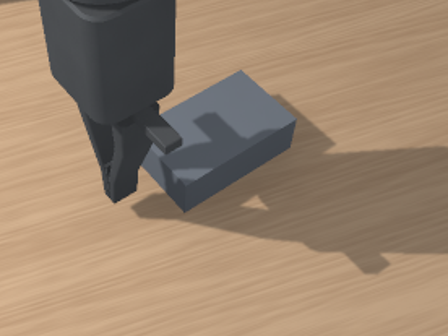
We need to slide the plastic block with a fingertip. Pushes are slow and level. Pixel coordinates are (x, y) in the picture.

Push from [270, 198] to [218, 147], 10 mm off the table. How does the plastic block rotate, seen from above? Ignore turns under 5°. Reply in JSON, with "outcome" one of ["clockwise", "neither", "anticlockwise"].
{"outcome": "neither"}
